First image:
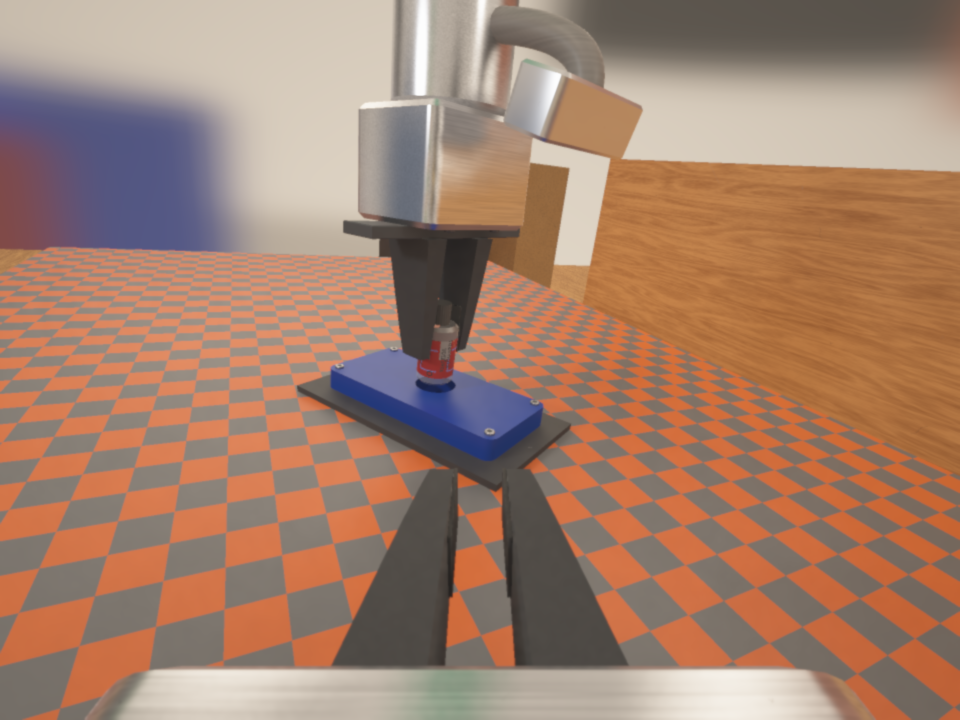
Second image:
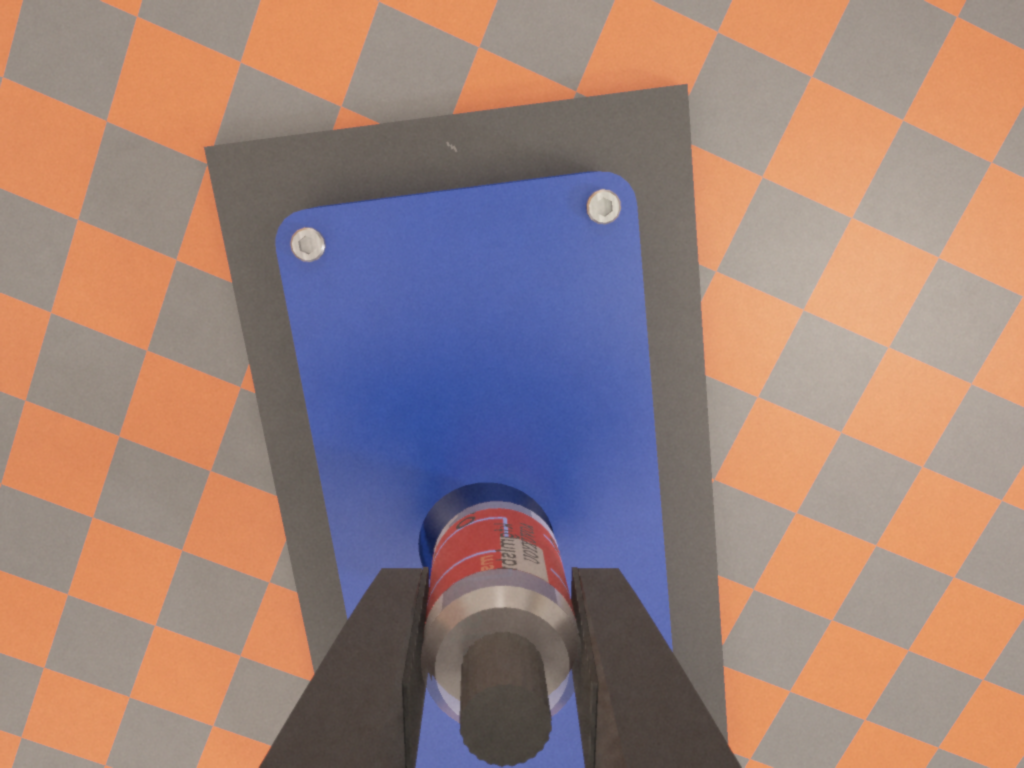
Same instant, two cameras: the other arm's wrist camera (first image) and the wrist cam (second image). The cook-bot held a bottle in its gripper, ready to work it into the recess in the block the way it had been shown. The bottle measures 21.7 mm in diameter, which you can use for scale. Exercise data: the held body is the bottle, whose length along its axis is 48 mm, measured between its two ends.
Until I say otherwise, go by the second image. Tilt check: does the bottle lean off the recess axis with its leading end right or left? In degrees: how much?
1 degree left

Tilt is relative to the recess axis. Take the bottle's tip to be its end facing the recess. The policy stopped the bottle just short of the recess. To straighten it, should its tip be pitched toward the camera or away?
Its tip should be pitched toward the camera.

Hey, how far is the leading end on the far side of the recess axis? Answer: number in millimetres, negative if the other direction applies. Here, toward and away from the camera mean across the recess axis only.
0.0
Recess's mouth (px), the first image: [435, 384]
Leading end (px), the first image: [434, 378]
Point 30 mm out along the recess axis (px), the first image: [439, 337]
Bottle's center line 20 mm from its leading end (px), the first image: [437, 347]
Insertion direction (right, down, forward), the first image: [-0.11, 0.93, 0.36]
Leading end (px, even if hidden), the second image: [496, 556]
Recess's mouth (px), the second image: [486, 546]
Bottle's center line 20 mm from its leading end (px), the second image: [499, 611]
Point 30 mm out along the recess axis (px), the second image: [485, 640]
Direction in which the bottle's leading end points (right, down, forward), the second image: [-0.03, -0.21, 0.98]
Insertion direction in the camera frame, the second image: [-0.01, -0.26, 0.97]
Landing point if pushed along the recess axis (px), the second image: [496, 546]
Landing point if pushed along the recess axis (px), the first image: [433, 384]

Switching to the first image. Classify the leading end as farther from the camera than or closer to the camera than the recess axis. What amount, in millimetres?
1.2 mm closer
